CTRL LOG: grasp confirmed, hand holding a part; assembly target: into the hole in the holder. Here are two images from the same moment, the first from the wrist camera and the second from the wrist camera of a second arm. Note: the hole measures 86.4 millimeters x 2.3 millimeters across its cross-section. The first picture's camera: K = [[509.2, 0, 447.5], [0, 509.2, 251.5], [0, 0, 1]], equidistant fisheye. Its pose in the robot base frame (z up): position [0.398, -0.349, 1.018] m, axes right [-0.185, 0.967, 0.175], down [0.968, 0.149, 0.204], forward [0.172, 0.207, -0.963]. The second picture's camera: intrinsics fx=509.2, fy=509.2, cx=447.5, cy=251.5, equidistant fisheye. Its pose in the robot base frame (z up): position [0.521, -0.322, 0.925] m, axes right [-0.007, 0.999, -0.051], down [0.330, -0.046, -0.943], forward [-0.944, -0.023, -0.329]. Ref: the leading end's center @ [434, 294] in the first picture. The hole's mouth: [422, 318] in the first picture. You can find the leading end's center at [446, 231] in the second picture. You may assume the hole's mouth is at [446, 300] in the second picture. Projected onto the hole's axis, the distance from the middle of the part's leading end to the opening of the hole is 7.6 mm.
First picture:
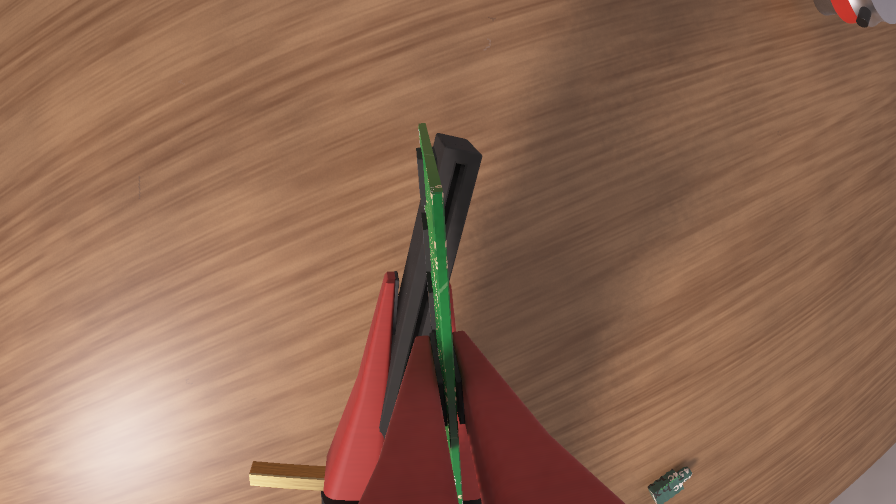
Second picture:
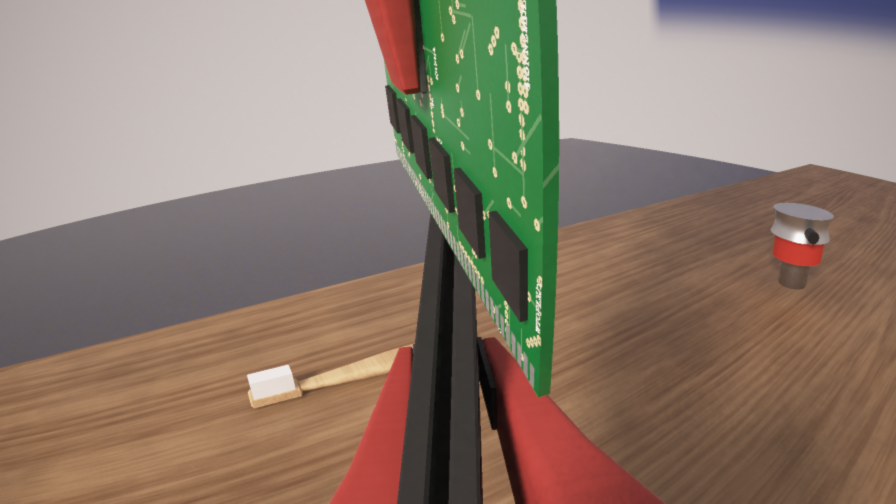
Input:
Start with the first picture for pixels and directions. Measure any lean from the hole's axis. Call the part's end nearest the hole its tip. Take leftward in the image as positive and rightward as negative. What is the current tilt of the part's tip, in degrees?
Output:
-2°

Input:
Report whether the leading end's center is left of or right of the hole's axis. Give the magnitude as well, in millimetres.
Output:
right, 4.3 mm

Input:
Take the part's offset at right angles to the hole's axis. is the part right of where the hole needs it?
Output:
yes

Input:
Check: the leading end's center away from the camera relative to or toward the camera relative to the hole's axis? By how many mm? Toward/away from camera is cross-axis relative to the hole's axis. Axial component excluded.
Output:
toward, 10.4 mm

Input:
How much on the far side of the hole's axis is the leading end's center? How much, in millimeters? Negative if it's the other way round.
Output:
-10.4

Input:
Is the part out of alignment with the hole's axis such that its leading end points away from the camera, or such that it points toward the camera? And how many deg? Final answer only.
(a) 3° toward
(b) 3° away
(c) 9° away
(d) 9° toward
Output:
a

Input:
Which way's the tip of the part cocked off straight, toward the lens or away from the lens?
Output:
Toward

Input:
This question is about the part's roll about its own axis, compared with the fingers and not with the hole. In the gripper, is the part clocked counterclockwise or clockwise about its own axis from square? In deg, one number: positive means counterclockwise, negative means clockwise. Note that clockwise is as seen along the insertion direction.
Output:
-1

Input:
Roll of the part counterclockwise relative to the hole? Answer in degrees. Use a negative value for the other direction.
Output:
17
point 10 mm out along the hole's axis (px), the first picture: [424, 337]
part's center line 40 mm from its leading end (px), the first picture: [449, 401]
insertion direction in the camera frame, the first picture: [-0.11, -0.37, 0.92]
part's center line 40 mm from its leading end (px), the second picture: [422, 11]
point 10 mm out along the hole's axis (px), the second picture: [441, 250]
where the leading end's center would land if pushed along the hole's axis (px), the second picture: [449, 266]
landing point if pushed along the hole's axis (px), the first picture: [432, 281]
